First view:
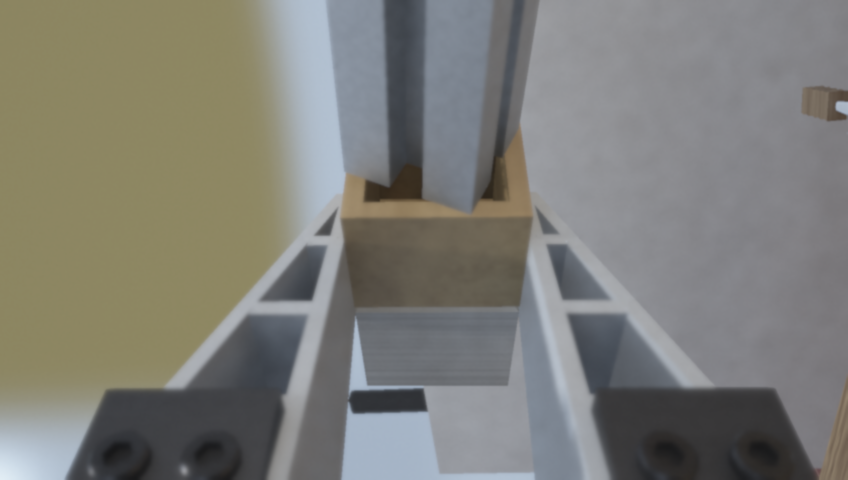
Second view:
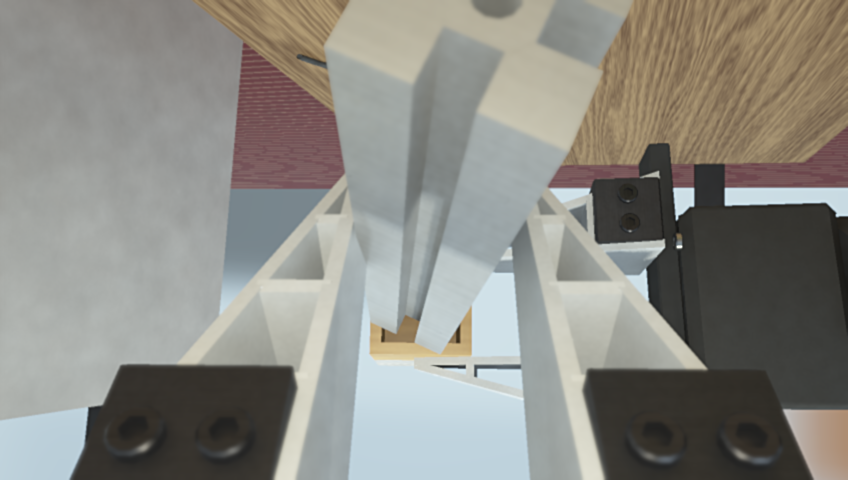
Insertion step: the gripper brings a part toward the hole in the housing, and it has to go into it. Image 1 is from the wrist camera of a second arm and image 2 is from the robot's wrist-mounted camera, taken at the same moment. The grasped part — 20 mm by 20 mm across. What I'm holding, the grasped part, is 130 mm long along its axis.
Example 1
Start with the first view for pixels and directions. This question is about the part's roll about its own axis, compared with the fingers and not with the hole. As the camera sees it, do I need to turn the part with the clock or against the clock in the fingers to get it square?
against
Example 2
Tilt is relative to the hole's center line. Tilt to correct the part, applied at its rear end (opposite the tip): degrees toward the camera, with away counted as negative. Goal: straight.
-2°
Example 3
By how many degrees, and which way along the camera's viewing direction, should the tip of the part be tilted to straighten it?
2° toward the camera
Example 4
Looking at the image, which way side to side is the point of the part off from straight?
Left
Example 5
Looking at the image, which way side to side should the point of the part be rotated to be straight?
Right
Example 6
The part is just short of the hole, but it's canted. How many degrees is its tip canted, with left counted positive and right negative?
+2°
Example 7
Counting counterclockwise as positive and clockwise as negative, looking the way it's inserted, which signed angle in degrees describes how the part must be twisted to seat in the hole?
24°
